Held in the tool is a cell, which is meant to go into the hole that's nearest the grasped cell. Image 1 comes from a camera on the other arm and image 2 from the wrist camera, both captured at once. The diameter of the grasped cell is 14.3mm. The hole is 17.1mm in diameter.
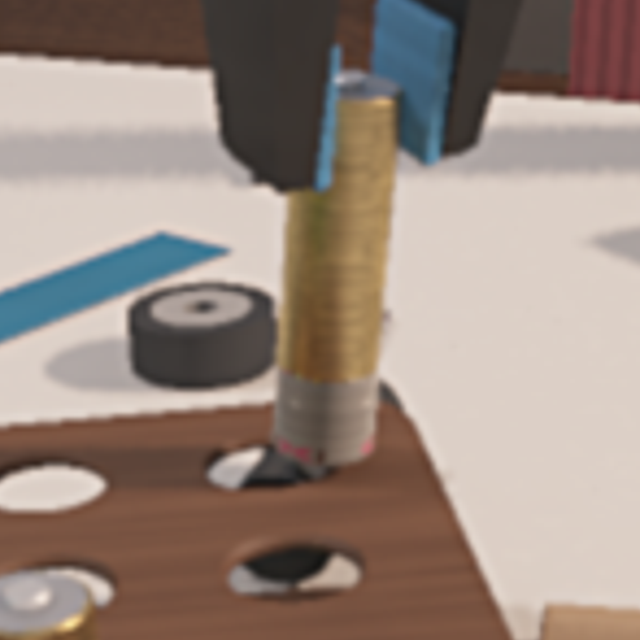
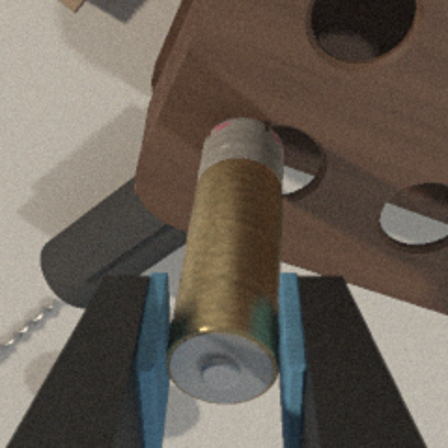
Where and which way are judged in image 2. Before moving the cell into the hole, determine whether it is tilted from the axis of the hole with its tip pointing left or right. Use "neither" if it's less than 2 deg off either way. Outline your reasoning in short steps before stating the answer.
Tip at (243, 151)
50 mm back along its center line: (221, 369)
If it were straight, that would be at (243, 387)
The difference has a component of 21.3 px left
At about 7.95 px/mm, that's 21.3 / 7.95 = 2.7 mm
Its rear end leans asin(2.7 / 50) = 3° that way, so its tip points right
Final answer: Right
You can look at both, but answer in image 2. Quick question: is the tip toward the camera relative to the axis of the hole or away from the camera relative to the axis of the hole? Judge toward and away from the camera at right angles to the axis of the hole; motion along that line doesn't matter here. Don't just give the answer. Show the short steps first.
Image 2: tip at (243, 151), hole at (276, 166)
Image 1: tip at (322, 444), hole at (266, 461)
Let g be the gap along the axis, d the offset away from image 2's camera, and s the offset to the right in image 2
s ≈ -5.8 mm
In image 2 it looks -2.9 mm out along the axis: 0.61 g + 0.79 d + 0.03 s = -2.9
In image 1 it looks 2.1 mm out along the axis: 0.91 g + 0.36 d - 0.22 s = 2.1
Solving: g = 3.3 mm, d = -6.0 mm
Final answer: Toward
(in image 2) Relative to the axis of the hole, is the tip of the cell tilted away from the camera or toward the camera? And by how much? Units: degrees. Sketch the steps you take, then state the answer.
If it were straight, the cell would be seen about 37° from end-on
It's seen about 33° from end-on
Its rear end leans 37 - 33 = 4° toward the camera, so its tip points away from the camera
Final answer: 4 deg away
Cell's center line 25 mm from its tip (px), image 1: (334, 276)
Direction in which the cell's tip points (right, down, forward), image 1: [-0.02, 0.82, 0.58]
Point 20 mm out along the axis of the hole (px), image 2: (280, 240)
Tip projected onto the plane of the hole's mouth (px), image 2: (243, 141)
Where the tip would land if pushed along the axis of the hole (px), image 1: (322, 465)
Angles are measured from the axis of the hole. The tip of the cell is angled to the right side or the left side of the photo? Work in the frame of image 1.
It is angled to the left side.
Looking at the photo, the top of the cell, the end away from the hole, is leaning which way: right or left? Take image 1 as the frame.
right
